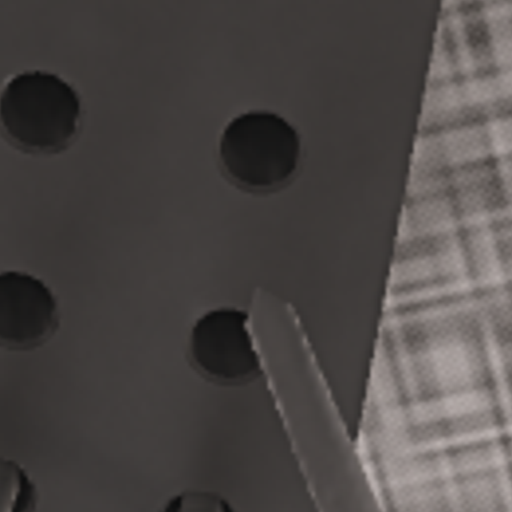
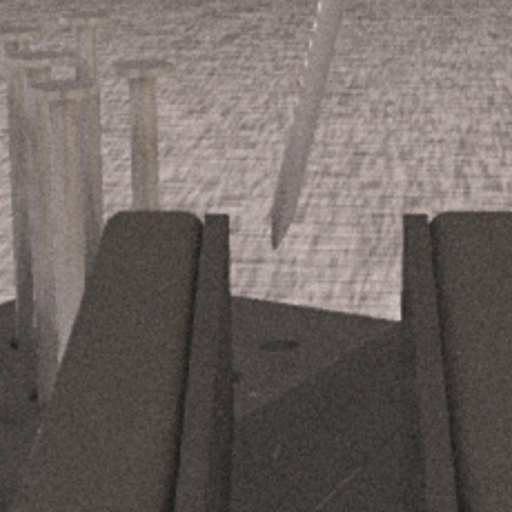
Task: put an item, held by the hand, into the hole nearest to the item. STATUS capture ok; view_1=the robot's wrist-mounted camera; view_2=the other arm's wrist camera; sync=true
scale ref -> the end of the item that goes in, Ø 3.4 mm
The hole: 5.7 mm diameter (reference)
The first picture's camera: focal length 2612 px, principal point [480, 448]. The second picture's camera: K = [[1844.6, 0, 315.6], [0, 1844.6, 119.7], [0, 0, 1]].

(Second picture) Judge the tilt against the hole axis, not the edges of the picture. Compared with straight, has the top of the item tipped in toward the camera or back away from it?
It has tipped 5 degrees in toward the camera.
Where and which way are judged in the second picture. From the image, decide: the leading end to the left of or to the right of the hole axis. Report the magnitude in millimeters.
left, 1 mm
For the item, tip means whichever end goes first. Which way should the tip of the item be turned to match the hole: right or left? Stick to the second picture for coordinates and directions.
Right
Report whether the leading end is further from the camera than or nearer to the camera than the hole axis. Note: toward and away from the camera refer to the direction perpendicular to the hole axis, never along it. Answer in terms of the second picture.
nearer
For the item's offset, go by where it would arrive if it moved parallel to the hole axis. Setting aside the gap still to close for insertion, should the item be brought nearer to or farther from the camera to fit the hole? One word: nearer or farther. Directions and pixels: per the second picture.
farther
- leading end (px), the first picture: [258, 290]
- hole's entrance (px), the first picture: [259, 151]
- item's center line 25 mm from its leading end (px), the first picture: [331, 467]
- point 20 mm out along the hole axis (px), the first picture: [237, 269]
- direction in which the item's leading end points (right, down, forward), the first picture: [-0.25, -0.47, 0.85]
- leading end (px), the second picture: [274, 250]
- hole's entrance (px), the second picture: [279, 343]
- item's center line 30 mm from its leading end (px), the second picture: [322, 43]
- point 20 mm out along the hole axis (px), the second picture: [277, 205]
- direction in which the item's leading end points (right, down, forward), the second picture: [-0.22, 0.94, 0.27]
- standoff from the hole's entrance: 15 mm
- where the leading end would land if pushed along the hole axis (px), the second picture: [275, 352]
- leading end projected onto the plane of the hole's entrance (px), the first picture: [273, 203]
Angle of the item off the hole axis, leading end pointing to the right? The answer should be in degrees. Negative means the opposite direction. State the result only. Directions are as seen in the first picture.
-14
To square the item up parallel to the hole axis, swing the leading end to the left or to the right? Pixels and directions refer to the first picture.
right
